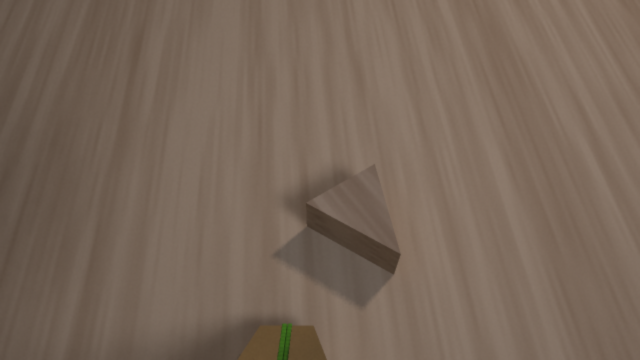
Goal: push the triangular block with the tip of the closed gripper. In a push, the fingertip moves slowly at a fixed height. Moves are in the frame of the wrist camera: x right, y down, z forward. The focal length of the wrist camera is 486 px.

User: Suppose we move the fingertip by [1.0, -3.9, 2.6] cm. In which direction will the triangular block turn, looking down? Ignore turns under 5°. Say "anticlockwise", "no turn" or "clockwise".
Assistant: clockwise
